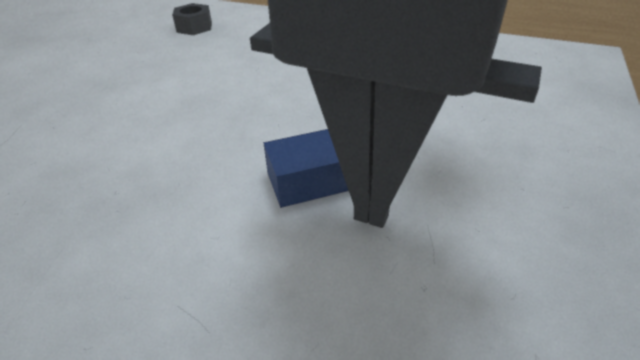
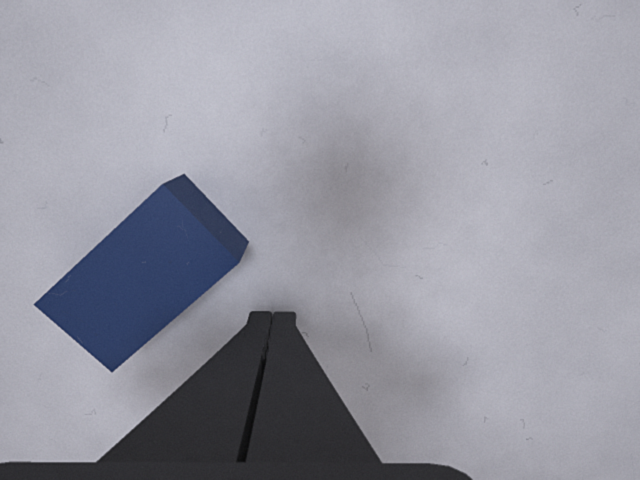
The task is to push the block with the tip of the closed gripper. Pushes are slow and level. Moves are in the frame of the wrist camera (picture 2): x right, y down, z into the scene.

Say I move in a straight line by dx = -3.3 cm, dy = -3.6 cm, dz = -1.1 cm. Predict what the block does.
It slides, and turns counterclockwise by about 55° (seen from above).

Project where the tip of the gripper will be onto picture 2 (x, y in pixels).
(162, 215)
